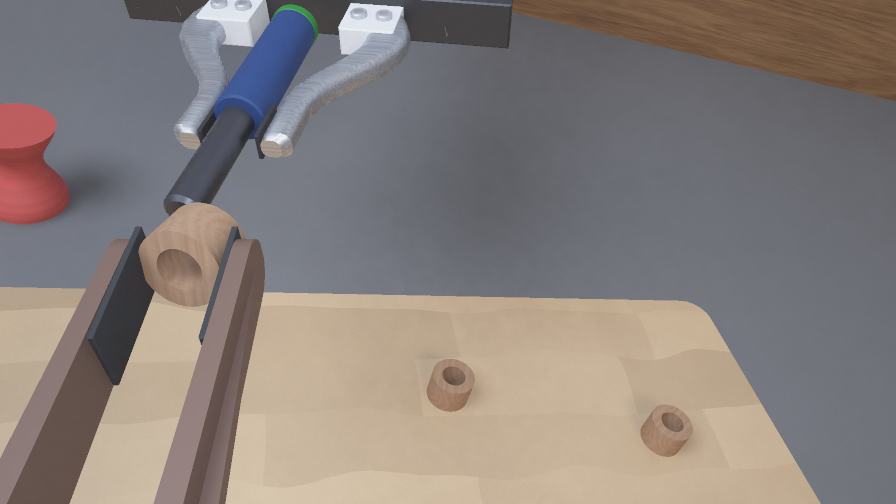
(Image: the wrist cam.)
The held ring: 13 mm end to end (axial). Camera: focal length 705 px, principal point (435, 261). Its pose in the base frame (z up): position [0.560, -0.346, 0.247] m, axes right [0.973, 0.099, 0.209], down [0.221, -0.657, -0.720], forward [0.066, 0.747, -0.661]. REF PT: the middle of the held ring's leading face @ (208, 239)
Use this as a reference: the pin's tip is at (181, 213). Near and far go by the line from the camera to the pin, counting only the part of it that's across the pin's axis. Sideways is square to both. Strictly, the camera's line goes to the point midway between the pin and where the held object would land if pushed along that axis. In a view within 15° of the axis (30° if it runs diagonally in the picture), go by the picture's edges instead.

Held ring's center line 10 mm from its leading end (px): (187, 261)
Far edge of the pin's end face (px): (176, 221)
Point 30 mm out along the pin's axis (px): (118, 314)
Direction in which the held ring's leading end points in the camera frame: [0.19, -0.51, 0.84]
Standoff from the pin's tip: 3 mm
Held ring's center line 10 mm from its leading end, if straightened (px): (191, 271)
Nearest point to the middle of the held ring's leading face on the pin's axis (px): (175, 222)
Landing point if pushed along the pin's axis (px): (213, 230)
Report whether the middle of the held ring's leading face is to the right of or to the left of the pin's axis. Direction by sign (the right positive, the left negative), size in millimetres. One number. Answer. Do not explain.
8
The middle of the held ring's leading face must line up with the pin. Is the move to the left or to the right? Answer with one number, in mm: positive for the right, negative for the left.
-8
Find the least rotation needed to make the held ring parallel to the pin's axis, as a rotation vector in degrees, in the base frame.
[14, -1, 5]
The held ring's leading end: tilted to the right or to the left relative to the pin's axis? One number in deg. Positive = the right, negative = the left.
9.5
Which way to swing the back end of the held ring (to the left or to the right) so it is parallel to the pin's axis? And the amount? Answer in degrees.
9.5° right
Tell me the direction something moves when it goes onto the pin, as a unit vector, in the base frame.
[0.04, 1.00, 0.09]
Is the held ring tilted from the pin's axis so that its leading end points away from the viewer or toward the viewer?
Away
